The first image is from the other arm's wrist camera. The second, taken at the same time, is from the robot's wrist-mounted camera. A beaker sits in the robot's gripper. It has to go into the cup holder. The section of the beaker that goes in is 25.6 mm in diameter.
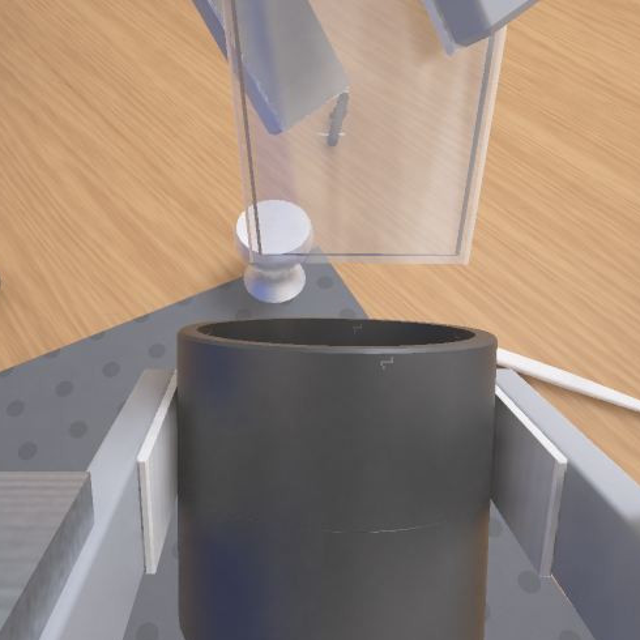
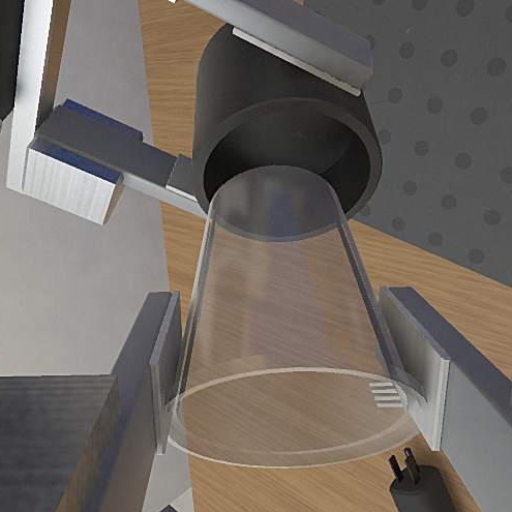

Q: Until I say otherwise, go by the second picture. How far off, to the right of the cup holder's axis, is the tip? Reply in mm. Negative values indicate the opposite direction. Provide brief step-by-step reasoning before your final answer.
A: Tip at [273, 215], cup holder at [285, 181]
Gap along the axis ≈ 8.2 mm
Pushed straight in, it lands at [270, 187]
Its miss has a component of 15.6 px to the left
Scale that way ≈ 4.9 px/mm
Offset = 15.6 / 4.9 = 3.2 mm
=> -3.2

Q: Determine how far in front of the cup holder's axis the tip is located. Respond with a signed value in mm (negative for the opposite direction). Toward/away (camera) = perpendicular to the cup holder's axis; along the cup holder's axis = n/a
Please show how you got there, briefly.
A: The second picture: tip at [273, 215], cup holder at [285, 181]
The first picture: tip at [356, 263], cup holder at [332, 329]
Let g be the gap along the axis, d the offset away from the second picture's camera, and s the offset to the right in the second picture
s ≈ -3.2 mm
In the second picture it looks 6.2 mm out along the axis: 0.68 g + 0.73 d + 0.02 s = 6.2
In the first picture it looks 8.0 mm out along the axis: 1.0 g + 0.06 d + 0.08 s = 8.0
Solving: g = 8.2 mm, d = 0.9 mm
=> -0.9

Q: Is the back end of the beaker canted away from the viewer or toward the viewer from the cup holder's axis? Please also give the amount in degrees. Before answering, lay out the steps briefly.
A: Tip at [273, 215]
30 mm back along its center line: [284, 352]
If it were straight, that would be at [285, 352]
The difference has a component of 0.5 px toward the viewer
At about 3.02 px/mm, that's 0.5 / 3.02 = 0.2 mm
Its back end leans asin(0.2 / 30) = 0° that way
=> 0°

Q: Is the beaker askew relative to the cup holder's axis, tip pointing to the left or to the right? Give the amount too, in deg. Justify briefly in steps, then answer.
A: Tip at [273, 215]
30 mm back along its center line: [284, 352]
If it were straight, that would be at [285, 352]
The difference has a component of 1.3 px to the left
At about 6.36 px/mm, that's 1.3 / 6.36 = 0.2 mm
Its back end leans asin(0.2 / 30) = 0° that way
=> 0°
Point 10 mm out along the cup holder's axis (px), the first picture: [334, 248]
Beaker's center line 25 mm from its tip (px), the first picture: [361, 46]
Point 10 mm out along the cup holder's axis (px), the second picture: [290, 217]
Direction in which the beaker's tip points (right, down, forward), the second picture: [0.00, -0.78, 0.63]
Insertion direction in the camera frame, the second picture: [-0.01, -0.78, 0.63]
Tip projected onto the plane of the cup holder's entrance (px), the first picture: [354, 331]

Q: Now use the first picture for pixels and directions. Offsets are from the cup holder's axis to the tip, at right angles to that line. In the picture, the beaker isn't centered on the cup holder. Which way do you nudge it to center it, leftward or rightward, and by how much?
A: Leftward, 2.7 mm

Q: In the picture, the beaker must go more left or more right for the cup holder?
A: More left
